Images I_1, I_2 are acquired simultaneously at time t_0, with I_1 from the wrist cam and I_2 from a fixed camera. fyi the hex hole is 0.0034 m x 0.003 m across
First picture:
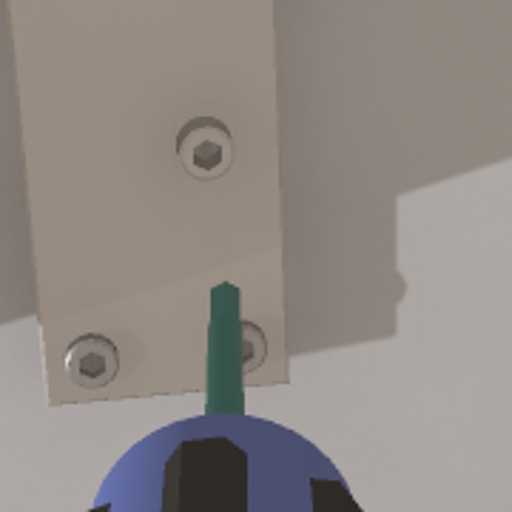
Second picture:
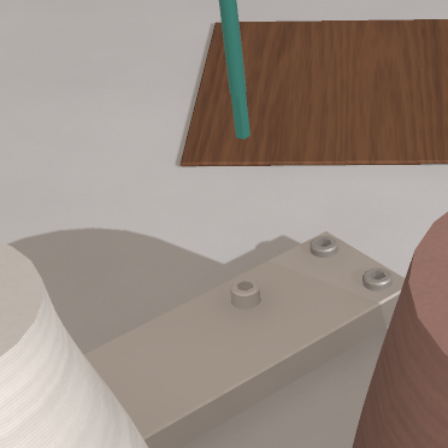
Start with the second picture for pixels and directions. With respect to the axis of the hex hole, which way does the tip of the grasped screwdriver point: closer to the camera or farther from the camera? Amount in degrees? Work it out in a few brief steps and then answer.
If it were straight, the grasped screwdriver would be seen about 61° from end-on
It's seen about 52° from end-on
Its rear end leans 61 - 52 = 9° closer to the camera, so its tip points farther from the camera
=> 9° farther

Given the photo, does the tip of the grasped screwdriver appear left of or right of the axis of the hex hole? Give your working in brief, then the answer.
Tip at x=242, y=135, hex hole at x=244, y=285
Gap along the axis ≈ 35.0 mm
Pushed straight in, it lands at x=253, y=289
Its miss has a component of 8.2 px right
Scale that way ≈ 5.04 px/mm
Offset = 8.2 / 5.04 = 1.6 mm
=> Right

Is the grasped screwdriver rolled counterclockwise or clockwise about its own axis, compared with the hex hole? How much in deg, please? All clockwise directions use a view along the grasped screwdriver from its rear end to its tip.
3° clockwise

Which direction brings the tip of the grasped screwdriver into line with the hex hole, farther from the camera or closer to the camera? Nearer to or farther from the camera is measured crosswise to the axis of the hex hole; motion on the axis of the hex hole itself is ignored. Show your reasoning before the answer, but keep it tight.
The second picture: tip at x=242, y=135, hex hole at x=244, y=285
The first picture: tip at x=225, y=296, hex hole at x=207, y=155
Let g be the gap along the axis, d the offset away from the second picture's camera, and s the offset to the right in the second picture
s ≈ 1.6 mm
In the second picture it looks 27.6 mm out along the axis: 0.81 g + 0.58 d = 27.6
In the first picture it looks -2.1 mm across the axis (right is positive): 0.65 d - 0.76 s = -2.1
Solving: g = 35.0 mm, d = -1.4 mm
=> Farther

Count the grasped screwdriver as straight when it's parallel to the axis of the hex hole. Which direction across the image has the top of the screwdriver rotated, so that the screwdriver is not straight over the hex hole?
Left

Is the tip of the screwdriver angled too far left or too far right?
Too far right
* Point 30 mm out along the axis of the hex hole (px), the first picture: x=241, y=267
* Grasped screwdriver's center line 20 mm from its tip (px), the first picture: x=224, y=367
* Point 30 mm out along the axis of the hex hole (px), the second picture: x=235, y=155
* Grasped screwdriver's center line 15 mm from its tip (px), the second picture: x=235, y=68
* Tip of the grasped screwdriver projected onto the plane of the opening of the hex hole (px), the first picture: x=188, y=161
